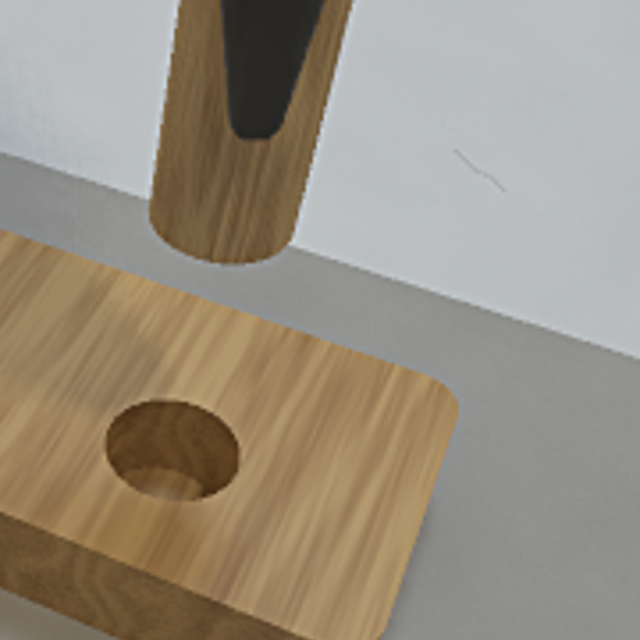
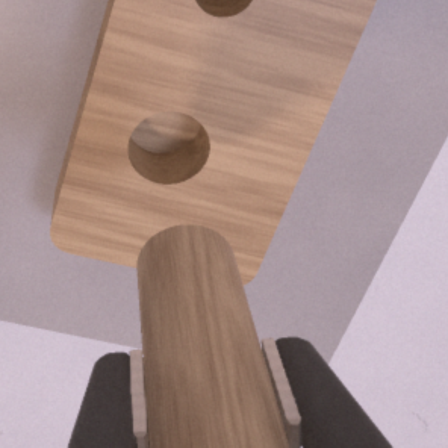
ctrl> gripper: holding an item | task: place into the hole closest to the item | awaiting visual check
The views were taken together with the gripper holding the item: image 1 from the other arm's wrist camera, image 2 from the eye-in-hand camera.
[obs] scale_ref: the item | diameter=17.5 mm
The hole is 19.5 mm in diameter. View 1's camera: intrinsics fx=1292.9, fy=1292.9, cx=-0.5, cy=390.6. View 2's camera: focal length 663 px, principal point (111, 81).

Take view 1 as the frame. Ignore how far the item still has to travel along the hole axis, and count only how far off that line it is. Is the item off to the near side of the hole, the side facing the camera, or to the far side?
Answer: near
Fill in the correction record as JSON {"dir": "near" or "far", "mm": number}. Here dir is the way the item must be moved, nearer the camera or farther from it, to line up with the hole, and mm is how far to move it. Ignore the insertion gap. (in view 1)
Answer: {"dir": "far", "mm": 1}
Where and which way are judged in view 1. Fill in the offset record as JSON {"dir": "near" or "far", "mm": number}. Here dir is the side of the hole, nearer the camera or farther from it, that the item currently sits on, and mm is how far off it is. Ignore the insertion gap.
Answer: {"dir": "near", "mm": 1}
